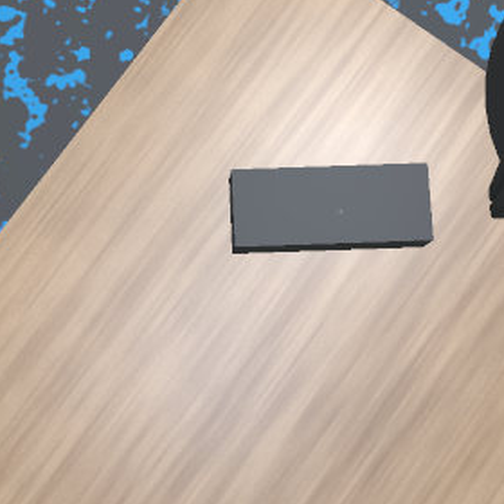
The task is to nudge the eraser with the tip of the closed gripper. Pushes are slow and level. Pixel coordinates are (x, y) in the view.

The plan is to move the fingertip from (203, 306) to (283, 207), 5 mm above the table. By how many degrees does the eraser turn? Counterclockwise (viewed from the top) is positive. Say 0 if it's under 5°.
-30
